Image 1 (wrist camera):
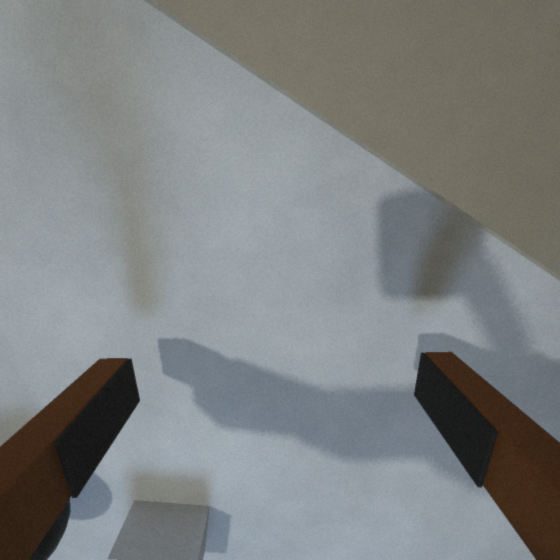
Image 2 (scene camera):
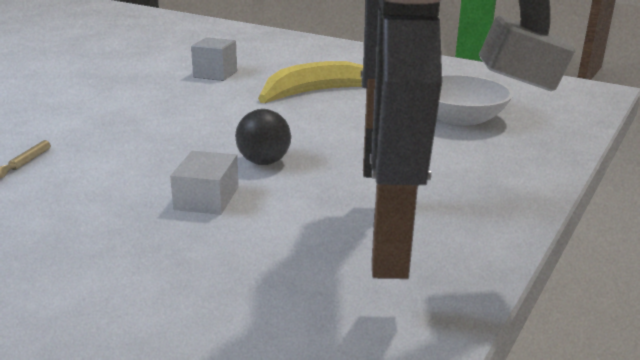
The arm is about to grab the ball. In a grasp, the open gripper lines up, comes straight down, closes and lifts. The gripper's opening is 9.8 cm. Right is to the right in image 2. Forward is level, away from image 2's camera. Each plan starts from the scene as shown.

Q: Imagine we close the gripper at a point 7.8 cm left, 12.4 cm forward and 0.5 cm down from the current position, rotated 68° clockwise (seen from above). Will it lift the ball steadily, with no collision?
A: Yes

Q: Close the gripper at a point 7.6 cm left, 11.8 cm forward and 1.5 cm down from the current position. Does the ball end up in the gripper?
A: Yes
